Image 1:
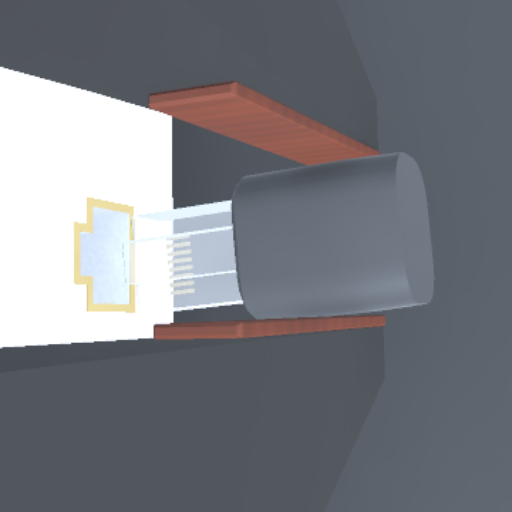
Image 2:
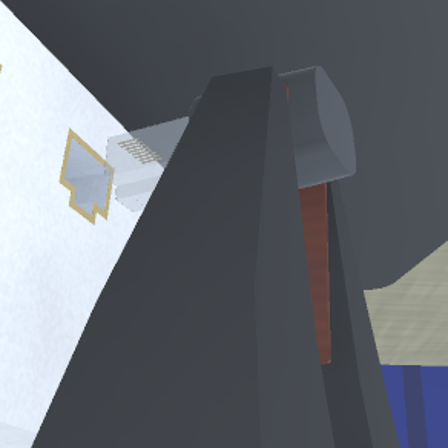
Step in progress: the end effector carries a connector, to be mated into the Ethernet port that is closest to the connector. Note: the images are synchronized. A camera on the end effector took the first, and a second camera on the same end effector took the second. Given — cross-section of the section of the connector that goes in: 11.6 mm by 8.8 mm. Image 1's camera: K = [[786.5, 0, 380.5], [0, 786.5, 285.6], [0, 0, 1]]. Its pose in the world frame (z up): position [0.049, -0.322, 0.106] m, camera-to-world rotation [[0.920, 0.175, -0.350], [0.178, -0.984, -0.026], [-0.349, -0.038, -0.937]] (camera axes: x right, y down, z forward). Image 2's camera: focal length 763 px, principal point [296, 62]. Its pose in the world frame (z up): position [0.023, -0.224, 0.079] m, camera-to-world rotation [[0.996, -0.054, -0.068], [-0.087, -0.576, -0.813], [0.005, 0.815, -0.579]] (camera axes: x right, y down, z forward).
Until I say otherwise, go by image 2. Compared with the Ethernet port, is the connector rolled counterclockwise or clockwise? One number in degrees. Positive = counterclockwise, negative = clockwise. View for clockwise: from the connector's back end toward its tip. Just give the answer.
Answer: 1.2
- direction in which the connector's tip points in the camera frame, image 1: [-0.95, 0.11, 0.30]
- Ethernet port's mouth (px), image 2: [88, 175]
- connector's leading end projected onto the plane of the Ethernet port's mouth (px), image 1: [112, 267]
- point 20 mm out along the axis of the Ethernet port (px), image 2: [209, 156]
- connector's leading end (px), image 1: [149, 265]
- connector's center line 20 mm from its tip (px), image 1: [298, 245]
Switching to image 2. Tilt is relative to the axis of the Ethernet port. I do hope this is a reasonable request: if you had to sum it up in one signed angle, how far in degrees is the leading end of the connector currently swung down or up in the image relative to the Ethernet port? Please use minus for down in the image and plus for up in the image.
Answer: -4.6°
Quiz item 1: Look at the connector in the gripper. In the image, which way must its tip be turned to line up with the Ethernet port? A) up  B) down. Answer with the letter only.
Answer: A
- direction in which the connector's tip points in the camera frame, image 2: [-0.93, 0.26, 0.27]
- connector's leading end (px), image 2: [125, 173]
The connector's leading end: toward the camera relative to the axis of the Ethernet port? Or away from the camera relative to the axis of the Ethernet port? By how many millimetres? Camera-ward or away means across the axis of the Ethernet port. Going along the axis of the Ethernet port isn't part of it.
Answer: 1.2 mm away
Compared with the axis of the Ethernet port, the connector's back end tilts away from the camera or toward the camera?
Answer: toward
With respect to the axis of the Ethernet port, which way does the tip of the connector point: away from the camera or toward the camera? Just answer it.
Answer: away
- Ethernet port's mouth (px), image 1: [111, 256]
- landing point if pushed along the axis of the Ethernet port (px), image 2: [92, 178]
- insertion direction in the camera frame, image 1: [-0.94, 0.04, 0.35]
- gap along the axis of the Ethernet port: 5.7 mm
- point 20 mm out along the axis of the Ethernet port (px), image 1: [251, 248]
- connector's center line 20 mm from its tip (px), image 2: [244, 143]
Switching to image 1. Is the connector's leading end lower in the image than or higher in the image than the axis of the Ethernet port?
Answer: lower
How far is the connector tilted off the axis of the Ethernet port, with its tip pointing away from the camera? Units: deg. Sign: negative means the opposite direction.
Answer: -3.3
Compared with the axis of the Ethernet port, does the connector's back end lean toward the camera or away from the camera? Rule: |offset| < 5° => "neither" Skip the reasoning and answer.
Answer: neither
